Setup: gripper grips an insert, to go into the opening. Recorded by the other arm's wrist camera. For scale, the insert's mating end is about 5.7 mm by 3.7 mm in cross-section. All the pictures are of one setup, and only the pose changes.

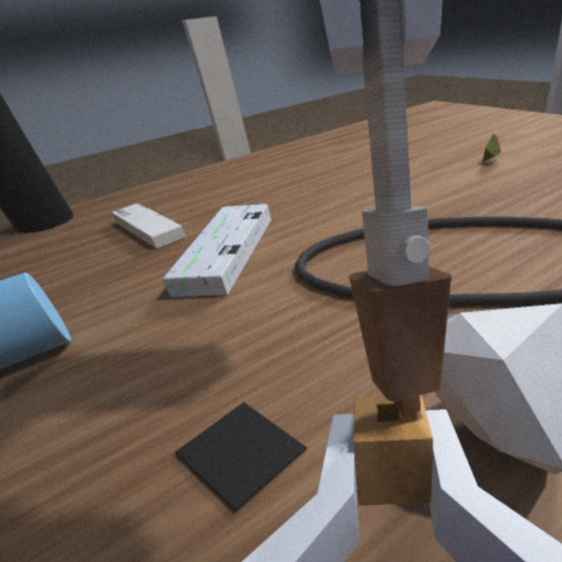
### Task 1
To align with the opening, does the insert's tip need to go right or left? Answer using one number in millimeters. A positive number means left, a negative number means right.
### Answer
+4
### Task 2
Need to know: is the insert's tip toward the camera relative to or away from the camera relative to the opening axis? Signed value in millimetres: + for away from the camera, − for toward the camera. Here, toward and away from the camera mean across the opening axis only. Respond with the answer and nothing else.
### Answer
+1
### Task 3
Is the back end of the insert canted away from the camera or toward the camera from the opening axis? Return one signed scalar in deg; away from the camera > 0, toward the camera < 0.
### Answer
0

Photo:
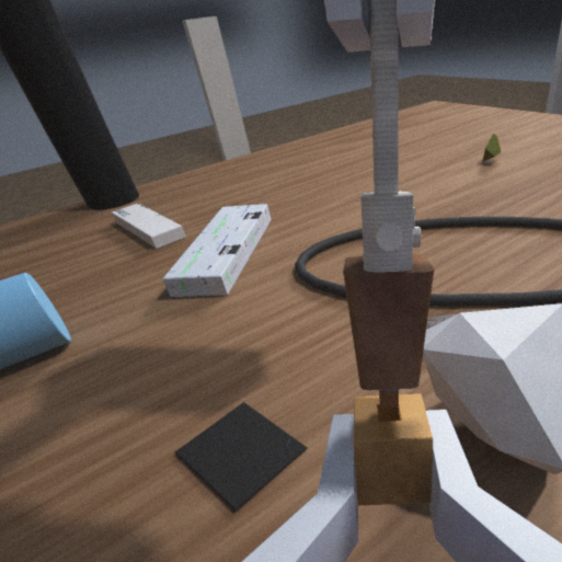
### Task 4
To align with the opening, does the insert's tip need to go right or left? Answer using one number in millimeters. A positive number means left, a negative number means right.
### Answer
0
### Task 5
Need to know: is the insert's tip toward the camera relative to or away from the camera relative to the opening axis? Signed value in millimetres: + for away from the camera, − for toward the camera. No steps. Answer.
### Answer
0
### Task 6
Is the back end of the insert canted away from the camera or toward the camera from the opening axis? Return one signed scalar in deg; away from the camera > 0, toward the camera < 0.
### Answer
0

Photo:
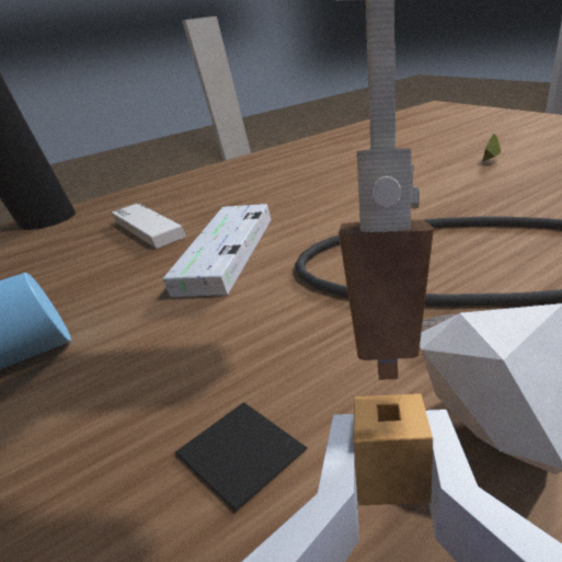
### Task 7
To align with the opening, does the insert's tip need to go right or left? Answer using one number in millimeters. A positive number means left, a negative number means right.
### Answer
0
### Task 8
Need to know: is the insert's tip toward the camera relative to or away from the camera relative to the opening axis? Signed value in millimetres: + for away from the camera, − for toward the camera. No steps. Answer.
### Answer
0
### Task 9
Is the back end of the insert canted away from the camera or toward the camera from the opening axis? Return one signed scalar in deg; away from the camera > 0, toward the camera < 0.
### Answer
0

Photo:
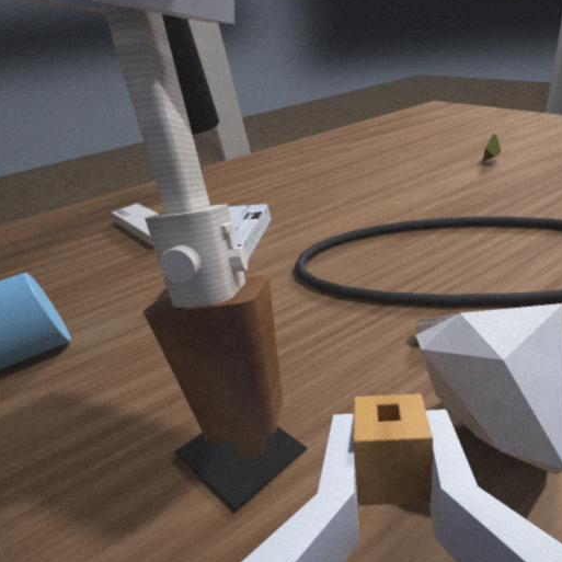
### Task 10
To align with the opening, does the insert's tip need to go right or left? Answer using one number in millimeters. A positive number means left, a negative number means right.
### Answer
-26
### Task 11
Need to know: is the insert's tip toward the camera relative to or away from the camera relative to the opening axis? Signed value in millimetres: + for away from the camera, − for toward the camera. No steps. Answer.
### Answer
-11

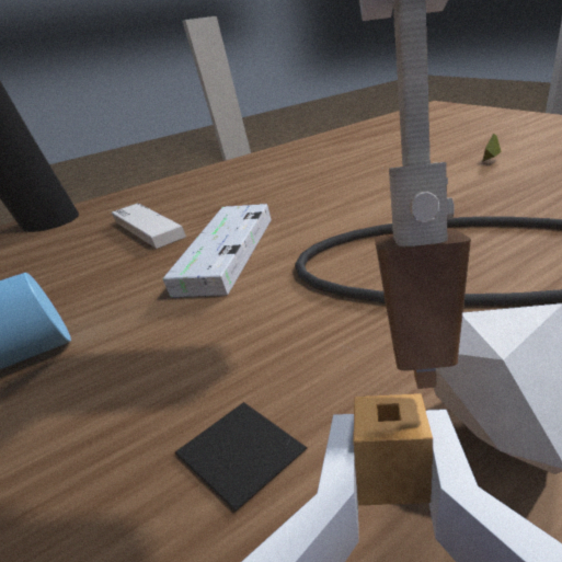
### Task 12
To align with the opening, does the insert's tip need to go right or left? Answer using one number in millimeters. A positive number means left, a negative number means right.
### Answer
+7
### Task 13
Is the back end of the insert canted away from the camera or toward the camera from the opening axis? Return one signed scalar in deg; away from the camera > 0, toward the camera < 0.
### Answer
0

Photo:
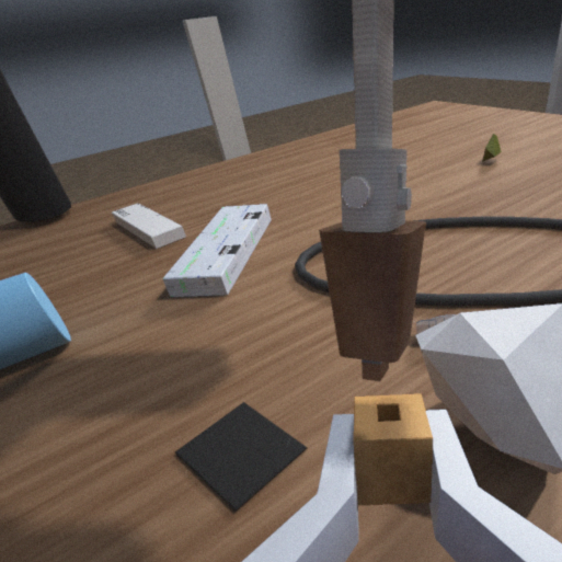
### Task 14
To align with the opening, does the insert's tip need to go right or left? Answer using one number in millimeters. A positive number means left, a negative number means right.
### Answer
-2
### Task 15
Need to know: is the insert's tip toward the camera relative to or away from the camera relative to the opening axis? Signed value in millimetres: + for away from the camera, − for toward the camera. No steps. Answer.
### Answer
-1
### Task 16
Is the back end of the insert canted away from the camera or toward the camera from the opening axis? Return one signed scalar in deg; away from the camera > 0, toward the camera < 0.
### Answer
-1

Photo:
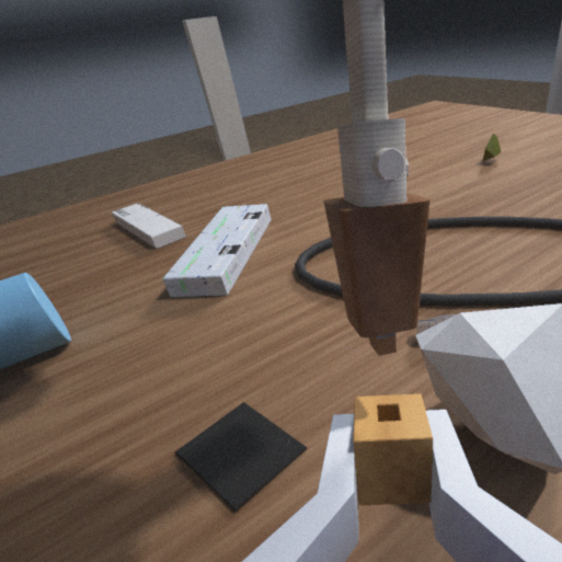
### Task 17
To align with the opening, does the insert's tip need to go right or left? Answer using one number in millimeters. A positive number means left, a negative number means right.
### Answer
-1
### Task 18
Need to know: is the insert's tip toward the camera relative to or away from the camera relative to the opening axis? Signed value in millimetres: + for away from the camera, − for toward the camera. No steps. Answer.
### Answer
+3
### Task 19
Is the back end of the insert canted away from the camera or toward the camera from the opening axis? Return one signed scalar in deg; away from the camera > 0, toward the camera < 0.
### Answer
-4

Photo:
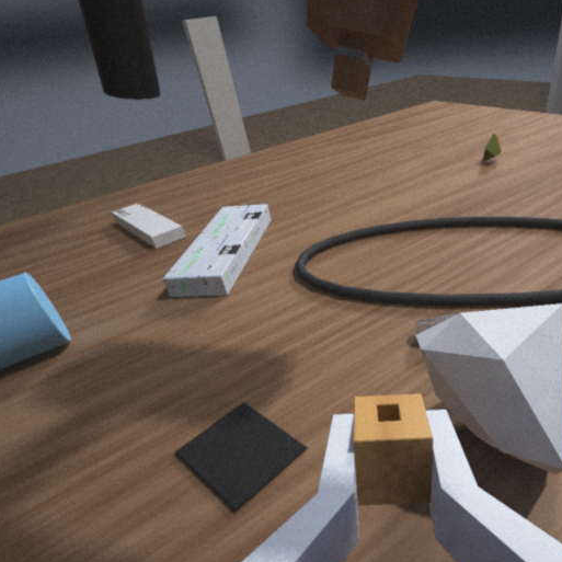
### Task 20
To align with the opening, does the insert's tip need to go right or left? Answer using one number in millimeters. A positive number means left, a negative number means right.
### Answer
-5
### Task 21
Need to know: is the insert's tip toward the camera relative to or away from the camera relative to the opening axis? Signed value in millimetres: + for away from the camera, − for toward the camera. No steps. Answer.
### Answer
-4
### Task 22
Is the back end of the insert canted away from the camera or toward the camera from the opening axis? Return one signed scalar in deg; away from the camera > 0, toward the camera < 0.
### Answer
-1
